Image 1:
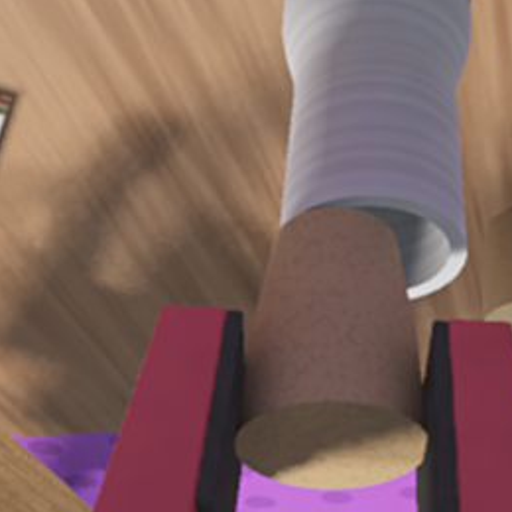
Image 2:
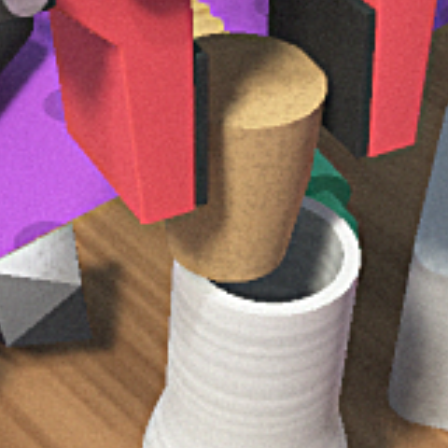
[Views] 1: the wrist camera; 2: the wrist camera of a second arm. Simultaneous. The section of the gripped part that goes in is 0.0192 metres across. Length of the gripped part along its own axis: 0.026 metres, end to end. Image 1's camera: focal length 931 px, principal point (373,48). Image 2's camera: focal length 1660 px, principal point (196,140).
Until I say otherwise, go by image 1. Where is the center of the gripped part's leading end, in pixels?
(335,245)
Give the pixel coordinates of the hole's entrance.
(372,252)
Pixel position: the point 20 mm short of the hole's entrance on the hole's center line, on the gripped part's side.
(368,404)
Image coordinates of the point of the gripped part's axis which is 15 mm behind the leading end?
(333,355)
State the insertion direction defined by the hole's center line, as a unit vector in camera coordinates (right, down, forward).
[0.02, -0.70, 0.72]
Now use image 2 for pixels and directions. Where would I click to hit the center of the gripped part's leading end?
(226,242)
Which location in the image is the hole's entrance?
(267,249)
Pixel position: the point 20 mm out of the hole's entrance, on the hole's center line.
(280,128)
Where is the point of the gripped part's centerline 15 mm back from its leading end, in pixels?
(235,149)
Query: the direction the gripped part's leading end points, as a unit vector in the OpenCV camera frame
[-0.06, 0.80, 0.59]
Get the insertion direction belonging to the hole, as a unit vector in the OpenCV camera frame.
[-0.05, 0.78, 0.63]
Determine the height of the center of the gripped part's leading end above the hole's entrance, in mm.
1 mm
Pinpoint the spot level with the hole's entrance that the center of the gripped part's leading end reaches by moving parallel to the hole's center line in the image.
(226,247)
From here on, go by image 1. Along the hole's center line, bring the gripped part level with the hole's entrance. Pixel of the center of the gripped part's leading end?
(335,240)
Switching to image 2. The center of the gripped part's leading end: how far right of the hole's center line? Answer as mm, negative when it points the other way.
-5
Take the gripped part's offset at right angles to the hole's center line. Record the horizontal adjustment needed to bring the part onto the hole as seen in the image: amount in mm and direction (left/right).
5 mm right
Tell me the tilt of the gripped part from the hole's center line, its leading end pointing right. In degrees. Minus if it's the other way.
0
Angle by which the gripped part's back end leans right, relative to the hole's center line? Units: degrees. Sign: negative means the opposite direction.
0
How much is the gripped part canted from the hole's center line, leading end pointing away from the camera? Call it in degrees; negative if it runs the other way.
-3
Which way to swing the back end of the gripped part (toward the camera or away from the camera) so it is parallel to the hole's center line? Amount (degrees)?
toward, 3 deg
